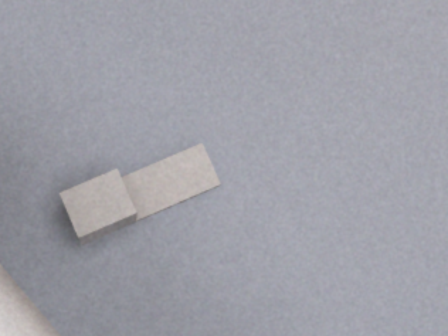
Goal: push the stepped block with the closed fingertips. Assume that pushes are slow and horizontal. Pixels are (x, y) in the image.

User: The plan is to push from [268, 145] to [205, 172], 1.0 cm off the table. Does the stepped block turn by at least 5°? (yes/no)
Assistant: no
